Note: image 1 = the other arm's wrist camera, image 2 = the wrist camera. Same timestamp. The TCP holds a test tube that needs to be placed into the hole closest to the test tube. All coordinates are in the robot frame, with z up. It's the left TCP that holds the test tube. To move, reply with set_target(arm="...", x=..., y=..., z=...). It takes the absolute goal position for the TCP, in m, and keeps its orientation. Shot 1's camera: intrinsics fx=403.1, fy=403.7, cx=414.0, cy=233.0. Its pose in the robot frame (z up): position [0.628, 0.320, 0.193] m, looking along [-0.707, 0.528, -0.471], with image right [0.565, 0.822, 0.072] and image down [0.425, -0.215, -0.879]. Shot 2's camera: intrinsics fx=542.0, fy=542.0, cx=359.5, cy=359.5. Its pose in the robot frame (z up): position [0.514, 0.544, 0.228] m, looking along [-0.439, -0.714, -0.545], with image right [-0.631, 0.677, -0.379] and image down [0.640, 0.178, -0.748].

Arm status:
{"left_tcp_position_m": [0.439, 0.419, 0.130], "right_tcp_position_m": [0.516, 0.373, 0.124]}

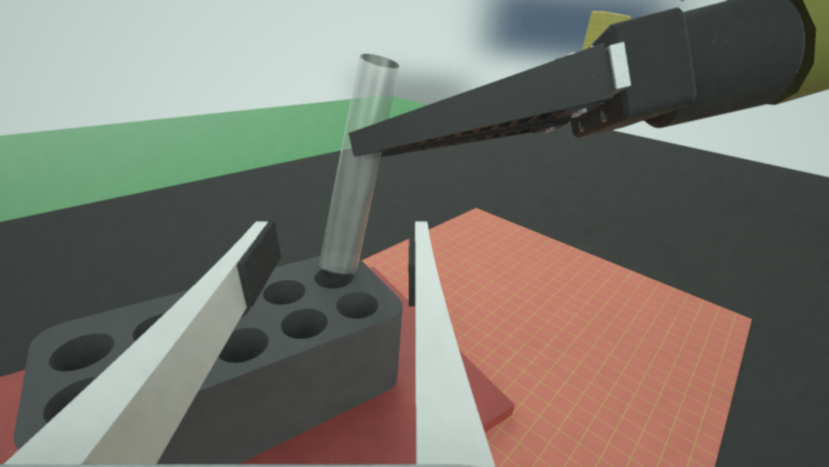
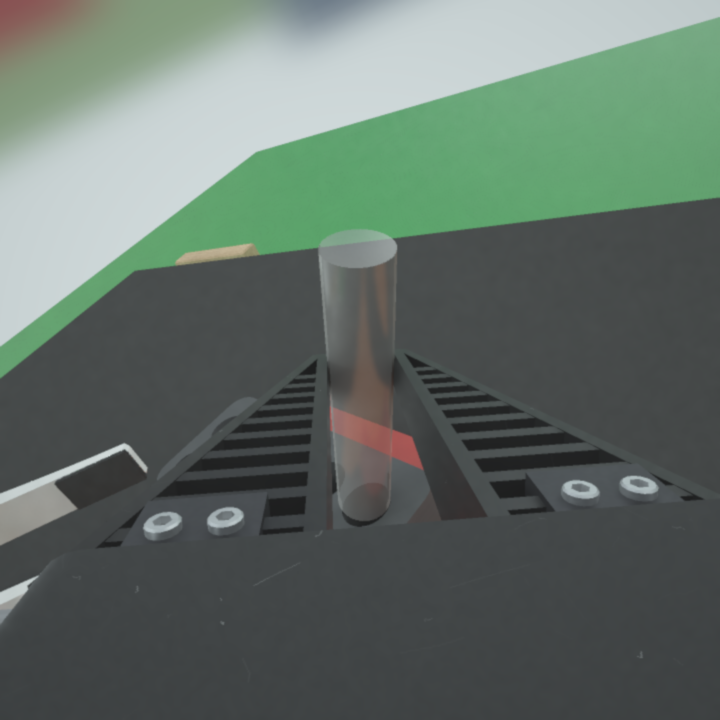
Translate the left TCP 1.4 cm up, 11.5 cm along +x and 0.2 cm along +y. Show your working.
Now at [0.439, 0.419, 0.130]
Move by [0.115, 0.002, 0.014]
x: 0.439 + 0.115 = 0.554
y: 0.419 + 0.002 = 0.421
z: 0.130 + 0.014 = 0.144
=> set_target(arm="left", x=0.554, y=0.421, z=0.144)
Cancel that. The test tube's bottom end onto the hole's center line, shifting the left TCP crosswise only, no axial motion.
set_target(arm="left", x=0.439, y=0.417, z=0.130)
